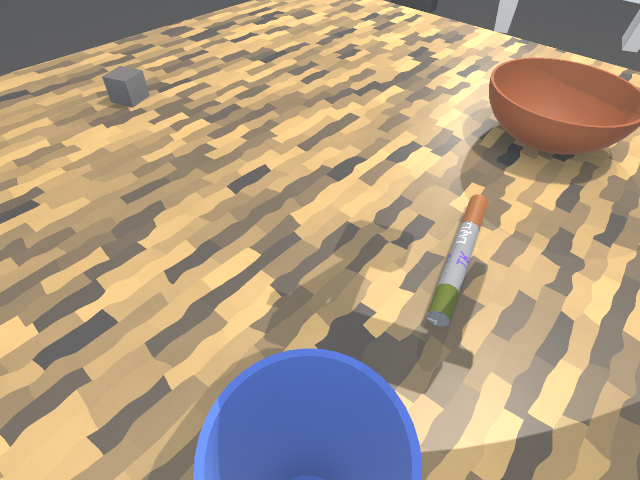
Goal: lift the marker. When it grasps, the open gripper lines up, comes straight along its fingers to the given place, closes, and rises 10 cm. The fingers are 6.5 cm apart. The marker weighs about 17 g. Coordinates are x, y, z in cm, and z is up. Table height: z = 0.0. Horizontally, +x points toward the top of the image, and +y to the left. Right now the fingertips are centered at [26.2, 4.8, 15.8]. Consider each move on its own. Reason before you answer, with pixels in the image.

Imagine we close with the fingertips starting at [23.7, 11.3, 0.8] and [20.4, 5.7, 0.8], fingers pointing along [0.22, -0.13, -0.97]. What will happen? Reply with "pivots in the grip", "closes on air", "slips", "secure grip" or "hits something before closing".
Open fingertips: [416, 235] and [495, 266]
Their height above the table: 0.8 cm
Way in: clear.
The fingers overlap it by 0.9 cm from their tips.
Width at the pads: 1.5 cm
Once gripped, the pads press on it head-on.
Weight: about 17 g
Center of mass: [461, 252]
The pads can hold that.
Answer: secure grip

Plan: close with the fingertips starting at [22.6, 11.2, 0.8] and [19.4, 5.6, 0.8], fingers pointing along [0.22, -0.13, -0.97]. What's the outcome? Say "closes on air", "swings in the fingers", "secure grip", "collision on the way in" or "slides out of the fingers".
Open fingertips: [420, 244] and [501, 276]
Their height above the table: 0.8 cm
Way in: clear.
The fingers overlap it by 1.0 cm from their tips.
Width at the pads: 1.5 cm
Once gripped, the pads press on it about 5° from head-on.
Weight: about 17 g
Center of mass: [461, 252]
The pads can hold that.
Answer: secure grip

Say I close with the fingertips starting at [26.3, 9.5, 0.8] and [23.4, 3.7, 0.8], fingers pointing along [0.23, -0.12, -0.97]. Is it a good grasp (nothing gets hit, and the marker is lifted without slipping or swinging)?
Open fingertips: [432, 214] and [509, 239]
Their height above the table: 0.8 cm
Way in: clear.
The fingers overlap it by 0.9 cm from their tips.
Width at the pads: 1.5 cm
Once gripped, the pads press on it head-on.
Weight: about 17 g
Center of mass: [461, 252]
The pads can hold that.
Answer: Yes.
